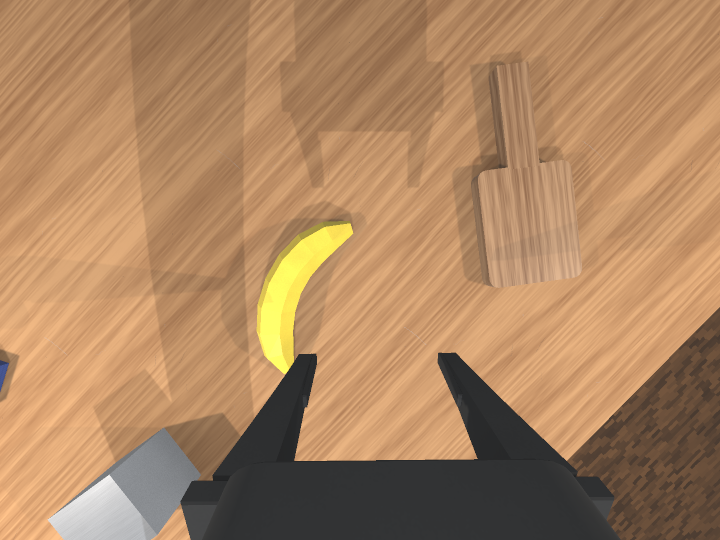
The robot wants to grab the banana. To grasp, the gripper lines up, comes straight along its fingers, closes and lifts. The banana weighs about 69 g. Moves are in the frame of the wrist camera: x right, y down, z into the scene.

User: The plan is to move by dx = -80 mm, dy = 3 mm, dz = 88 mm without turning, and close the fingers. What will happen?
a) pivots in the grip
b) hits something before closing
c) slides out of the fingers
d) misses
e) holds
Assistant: e
